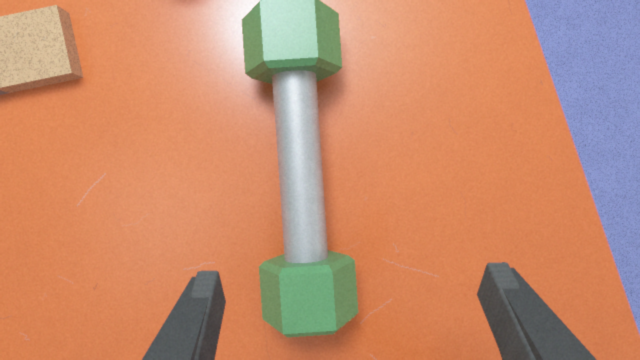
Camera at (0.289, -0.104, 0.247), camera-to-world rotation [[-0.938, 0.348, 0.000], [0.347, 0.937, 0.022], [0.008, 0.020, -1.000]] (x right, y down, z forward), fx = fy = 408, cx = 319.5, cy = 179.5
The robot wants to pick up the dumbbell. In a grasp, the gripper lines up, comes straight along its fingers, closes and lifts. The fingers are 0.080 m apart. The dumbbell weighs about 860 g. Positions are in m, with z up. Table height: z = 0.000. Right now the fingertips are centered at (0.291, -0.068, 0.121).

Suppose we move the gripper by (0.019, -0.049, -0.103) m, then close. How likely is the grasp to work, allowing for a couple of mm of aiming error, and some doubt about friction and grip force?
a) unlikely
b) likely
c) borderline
b

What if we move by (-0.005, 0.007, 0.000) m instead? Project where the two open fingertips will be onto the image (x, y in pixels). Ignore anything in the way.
(245, 300) and (502, 293)

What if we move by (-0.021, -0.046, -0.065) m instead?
(262, 139) and (433, 135)
